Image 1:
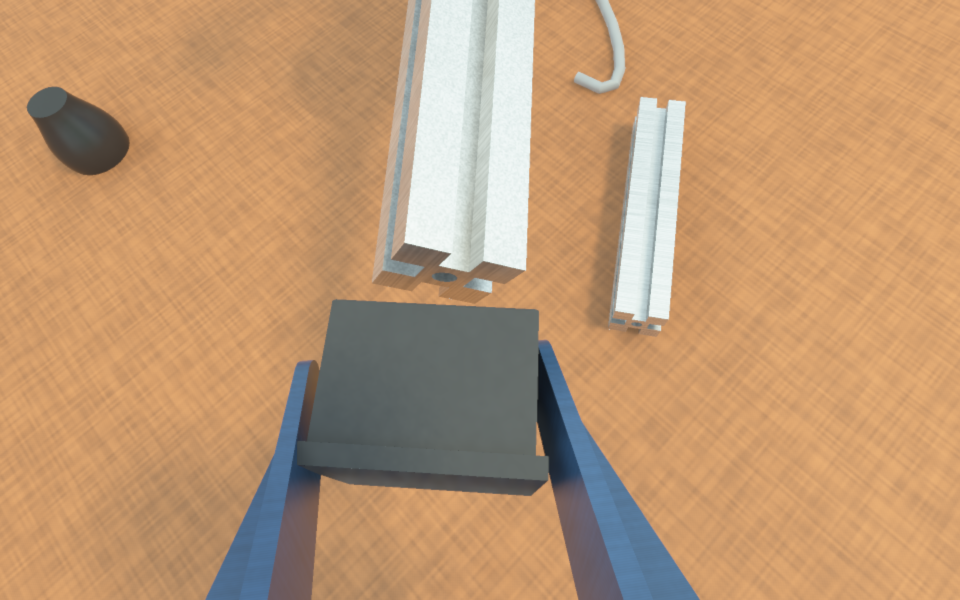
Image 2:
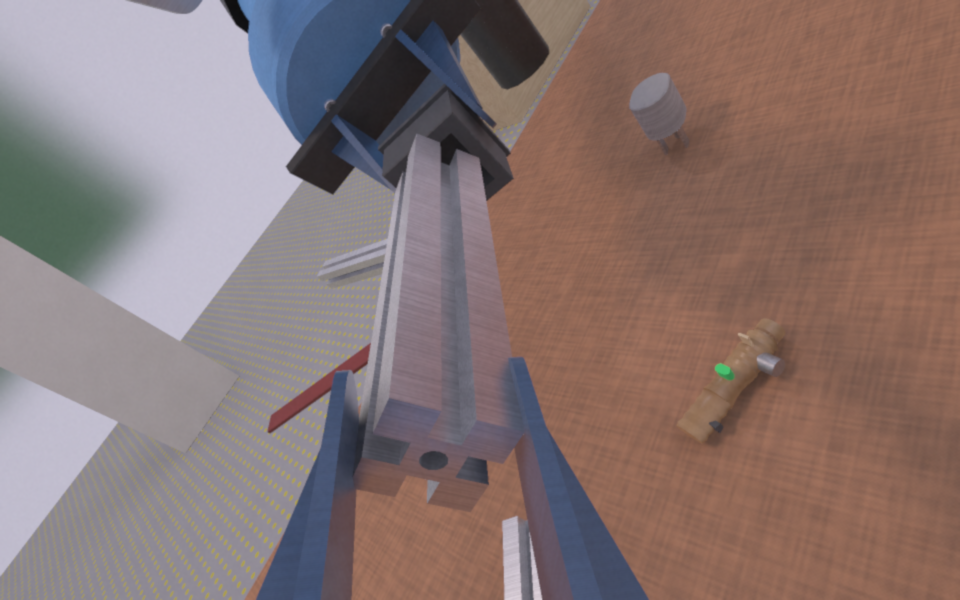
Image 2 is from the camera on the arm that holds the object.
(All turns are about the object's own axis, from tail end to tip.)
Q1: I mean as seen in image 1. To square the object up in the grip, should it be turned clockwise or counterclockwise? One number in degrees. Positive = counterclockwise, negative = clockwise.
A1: -23.2
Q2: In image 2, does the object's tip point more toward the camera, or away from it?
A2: away
